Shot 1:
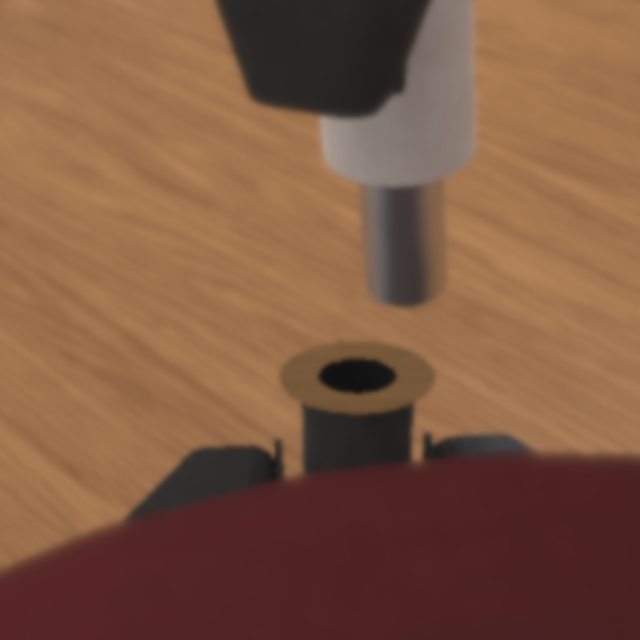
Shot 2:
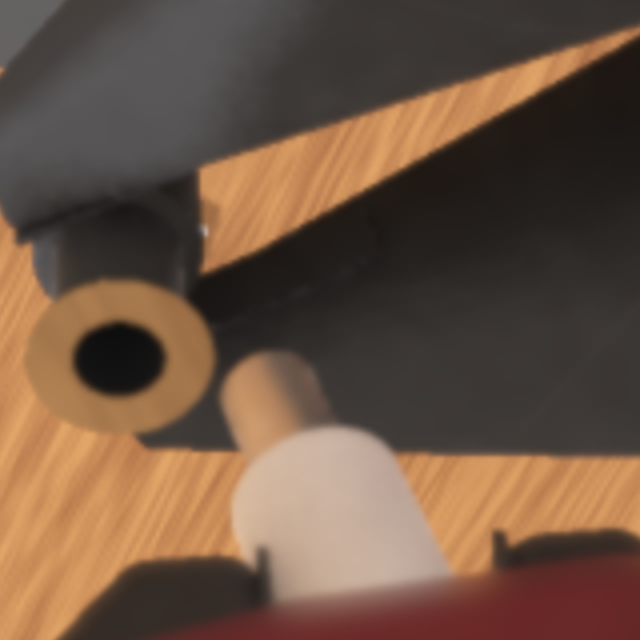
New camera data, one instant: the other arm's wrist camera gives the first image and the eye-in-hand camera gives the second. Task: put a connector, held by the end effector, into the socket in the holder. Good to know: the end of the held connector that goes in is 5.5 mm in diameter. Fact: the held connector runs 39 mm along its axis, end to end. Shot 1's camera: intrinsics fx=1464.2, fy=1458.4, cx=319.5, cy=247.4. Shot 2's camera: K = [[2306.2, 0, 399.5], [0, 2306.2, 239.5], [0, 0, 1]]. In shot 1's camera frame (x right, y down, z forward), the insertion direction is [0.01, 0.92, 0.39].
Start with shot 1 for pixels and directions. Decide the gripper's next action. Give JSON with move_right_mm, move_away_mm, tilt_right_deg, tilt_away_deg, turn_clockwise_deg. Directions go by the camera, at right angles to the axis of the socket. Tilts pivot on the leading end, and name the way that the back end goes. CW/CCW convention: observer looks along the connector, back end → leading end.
{"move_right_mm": -3.4, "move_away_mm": 9.8, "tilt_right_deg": 3, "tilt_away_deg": 11, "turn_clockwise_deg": 0}

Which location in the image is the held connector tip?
(406, 291)

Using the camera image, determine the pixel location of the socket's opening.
(357, 375)

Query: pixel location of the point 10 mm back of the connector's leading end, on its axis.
(400, 161)

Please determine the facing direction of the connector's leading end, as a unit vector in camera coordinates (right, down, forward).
[0.07, 0.83, 0.55]

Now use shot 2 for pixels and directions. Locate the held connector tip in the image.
(265, 383)

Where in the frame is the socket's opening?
(119, 359)

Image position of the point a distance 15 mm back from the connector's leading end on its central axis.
(337, 546)

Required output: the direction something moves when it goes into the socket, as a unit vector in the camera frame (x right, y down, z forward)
[-0.11, -0.53, 0.84]

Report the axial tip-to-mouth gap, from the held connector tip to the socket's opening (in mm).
11 mm

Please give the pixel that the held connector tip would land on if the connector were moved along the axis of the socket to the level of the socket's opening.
(254, 274)

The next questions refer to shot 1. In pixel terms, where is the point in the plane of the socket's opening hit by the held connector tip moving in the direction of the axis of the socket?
(404, 442)
